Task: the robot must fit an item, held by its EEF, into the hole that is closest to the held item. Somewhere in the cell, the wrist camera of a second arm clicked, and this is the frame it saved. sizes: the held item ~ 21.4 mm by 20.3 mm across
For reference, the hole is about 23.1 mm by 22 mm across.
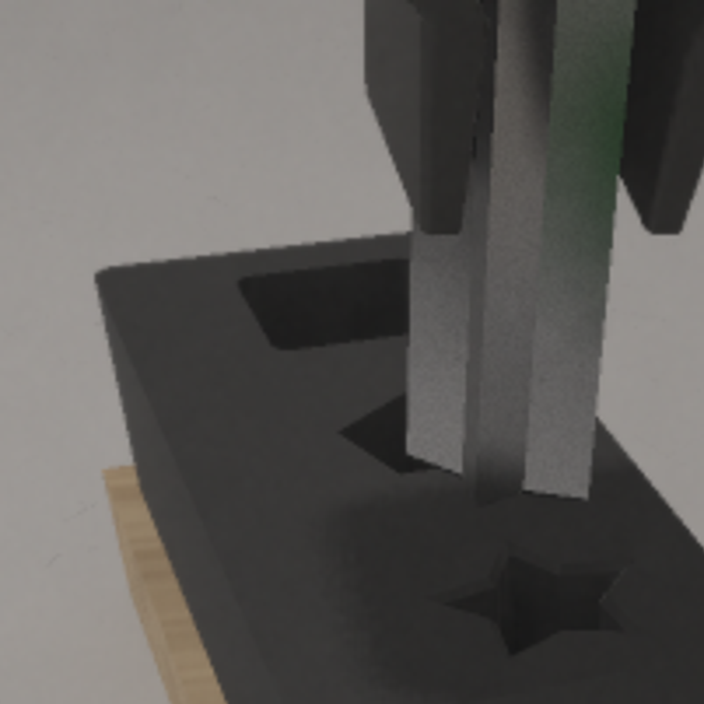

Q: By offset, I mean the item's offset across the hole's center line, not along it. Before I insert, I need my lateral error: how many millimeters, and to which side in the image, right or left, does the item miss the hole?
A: 3 mm, left
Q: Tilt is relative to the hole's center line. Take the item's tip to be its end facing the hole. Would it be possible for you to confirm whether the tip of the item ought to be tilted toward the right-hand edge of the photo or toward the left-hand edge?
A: It ought to be tilted toward the right-hand edge.
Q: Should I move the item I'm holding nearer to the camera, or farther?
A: I should move it nearer.
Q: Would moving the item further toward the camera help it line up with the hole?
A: Yes
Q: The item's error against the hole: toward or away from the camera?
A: Away
